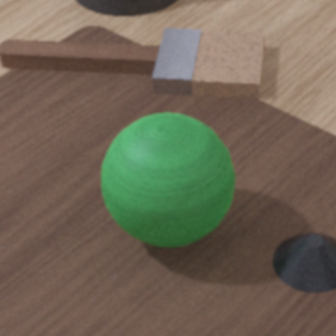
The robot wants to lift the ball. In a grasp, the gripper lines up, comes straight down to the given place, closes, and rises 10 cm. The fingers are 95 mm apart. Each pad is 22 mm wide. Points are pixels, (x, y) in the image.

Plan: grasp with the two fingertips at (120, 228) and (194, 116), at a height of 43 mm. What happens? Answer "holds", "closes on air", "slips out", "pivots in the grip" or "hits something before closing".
holds
